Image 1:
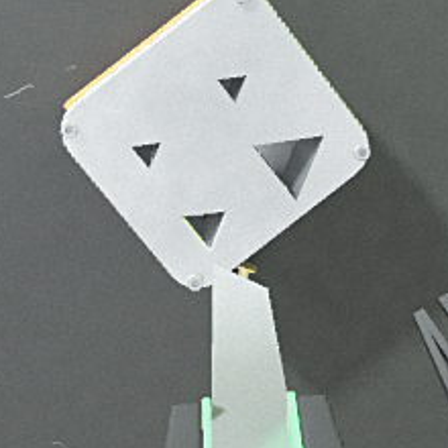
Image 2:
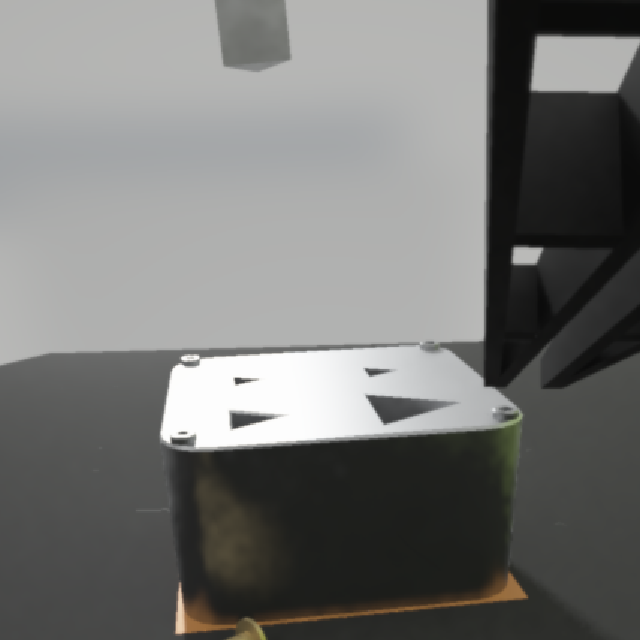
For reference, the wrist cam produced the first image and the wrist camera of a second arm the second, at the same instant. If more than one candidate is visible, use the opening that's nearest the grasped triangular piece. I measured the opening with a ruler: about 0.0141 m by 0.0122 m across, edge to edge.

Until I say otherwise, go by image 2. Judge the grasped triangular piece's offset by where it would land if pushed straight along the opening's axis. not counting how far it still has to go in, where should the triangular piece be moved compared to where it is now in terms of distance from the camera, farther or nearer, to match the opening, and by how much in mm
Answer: nearer, 7.2 mm
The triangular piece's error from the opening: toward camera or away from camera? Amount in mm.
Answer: Away from camera, 7.2 mm.
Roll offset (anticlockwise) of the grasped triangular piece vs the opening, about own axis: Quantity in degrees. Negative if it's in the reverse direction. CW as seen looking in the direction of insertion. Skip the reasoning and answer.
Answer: -32.9
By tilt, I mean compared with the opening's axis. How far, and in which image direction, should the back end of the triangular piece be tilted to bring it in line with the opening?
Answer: 3.5° to the right
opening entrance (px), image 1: (206, 226)
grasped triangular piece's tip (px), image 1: (233, 291)
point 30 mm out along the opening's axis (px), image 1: (213, 263)
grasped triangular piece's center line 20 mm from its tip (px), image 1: (235, 339)
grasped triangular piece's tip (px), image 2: (257, 66)
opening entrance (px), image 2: (249, 417)
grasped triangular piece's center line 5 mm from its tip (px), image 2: (253, 35)
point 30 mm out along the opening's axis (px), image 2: (238, 279)
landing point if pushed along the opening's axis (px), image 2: (278, 406)
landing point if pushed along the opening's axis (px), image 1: (210, 197)
